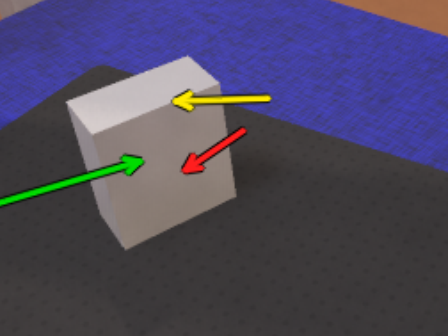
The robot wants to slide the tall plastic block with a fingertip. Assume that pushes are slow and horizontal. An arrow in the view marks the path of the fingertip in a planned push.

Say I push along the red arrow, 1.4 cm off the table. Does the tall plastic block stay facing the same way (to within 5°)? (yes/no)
yes
